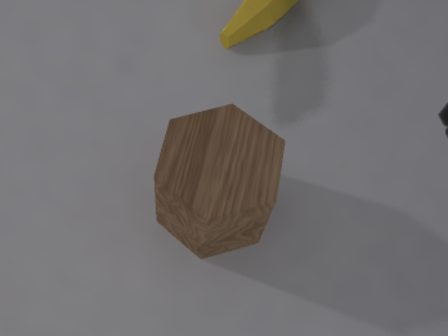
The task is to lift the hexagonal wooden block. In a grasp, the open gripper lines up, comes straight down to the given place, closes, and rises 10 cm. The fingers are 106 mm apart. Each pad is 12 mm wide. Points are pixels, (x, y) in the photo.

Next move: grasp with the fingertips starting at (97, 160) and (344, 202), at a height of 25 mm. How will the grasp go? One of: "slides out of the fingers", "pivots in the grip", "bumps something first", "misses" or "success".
success
